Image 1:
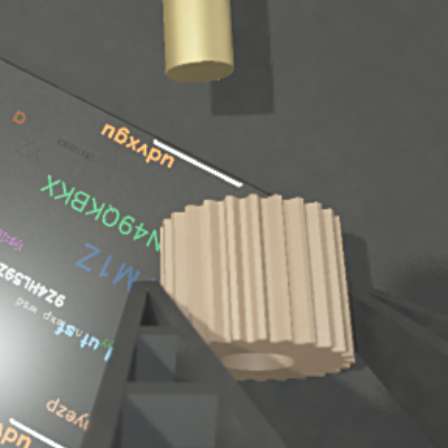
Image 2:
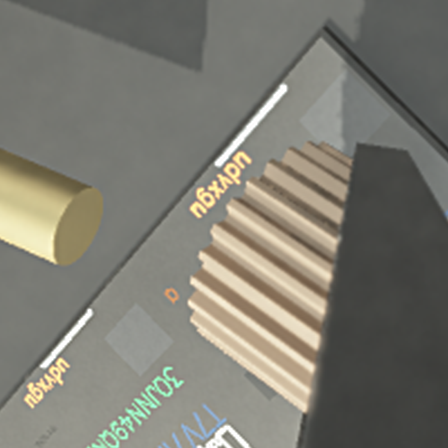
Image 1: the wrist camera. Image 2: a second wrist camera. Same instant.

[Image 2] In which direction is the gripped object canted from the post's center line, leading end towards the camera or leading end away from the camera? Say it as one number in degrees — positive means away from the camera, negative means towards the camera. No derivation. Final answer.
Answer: 8
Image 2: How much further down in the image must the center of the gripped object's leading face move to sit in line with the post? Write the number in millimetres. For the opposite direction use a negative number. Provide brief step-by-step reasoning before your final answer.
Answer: Leading end at (269, 240), post at (78, 226)
Gap along the axis ≈ 21.4 mm
Pushed straight on, it lands at (97, 168)
Its miss has a component of 60.7 px up in the image
Scale that way ≈ 9.33 px/mm
Offset = 60.7 / 9.33 = 6.5 mm
Answer: 6.5
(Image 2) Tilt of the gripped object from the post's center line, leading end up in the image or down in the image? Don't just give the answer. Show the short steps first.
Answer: Leading end at (269, 240)
10 mm back along its center line: (344, 291)
If it were straight, that would be at (356, 276)
The difference has a component of 18.7 px down in the image
At about 10.11 px/mm, that's 18.7 / 10.11 = 1.8 mm
Its tail end leans asin(1.8 / 10) = 10° that way, so its leading end points up in the image
Answer: Up
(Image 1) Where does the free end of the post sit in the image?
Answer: (199, 72)
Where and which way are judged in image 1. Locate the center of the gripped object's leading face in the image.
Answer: (247, 229)
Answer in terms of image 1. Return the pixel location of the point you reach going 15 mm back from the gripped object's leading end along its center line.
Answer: (254, 337)
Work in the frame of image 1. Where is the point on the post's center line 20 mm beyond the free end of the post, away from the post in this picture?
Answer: (206, 215)
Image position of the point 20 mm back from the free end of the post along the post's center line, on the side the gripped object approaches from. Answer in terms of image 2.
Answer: (237, 296)
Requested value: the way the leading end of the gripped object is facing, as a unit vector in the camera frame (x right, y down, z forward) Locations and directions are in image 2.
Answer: [-0.77, -0.46, 0.44]
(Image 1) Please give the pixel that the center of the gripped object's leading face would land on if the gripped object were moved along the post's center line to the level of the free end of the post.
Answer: (239, 78)
